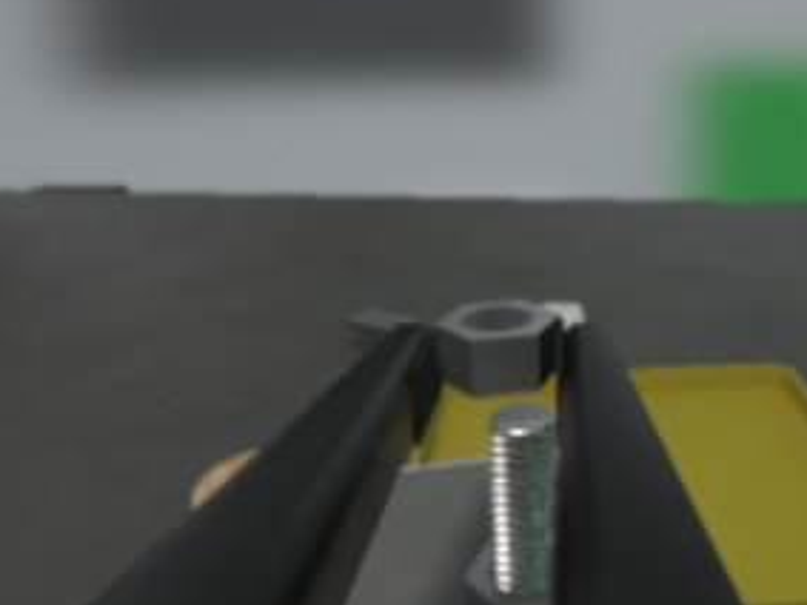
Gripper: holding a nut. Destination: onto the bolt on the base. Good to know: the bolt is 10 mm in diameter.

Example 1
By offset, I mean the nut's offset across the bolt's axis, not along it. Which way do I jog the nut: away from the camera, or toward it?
toward

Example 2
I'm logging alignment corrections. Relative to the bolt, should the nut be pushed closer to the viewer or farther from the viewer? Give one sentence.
It should be pushed closer to the viewer.

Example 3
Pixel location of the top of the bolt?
(522, 416)

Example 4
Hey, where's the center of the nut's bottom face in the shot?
(499, 373)

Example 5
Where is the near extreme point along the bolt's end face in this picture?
(522, 432)

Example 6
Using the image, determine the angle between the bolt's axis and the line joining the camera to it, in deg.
63 degrees

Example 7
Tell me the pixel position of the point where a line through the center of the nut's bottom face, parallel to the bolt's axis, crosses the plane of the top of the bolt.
(500, 411)

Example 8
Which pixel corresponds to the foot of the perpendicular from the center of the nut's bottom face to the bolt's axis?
(521, 377)
